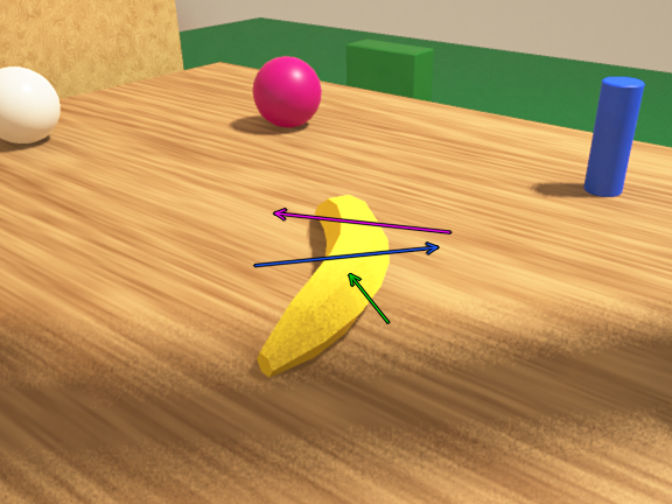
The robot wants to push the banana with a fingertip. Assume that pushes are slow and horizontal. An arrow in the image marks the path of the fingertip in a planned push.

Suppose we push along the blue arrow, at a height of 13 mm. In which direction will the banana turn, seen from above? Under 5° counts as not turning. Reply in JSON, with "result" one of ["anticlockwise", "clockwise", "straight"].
{"result": "clockwise"}
